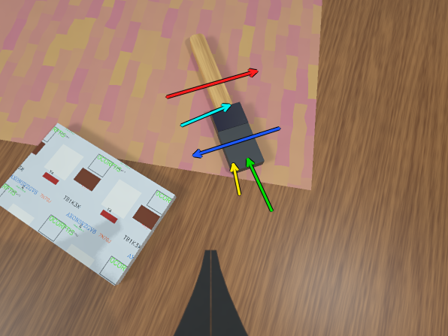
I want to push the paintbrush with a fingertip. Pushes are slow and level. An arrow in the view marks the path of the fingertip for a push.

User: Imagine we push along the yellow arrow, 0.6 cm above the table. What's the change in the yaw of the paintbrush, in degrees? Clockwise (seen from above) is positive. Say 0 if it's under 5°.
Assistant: 0
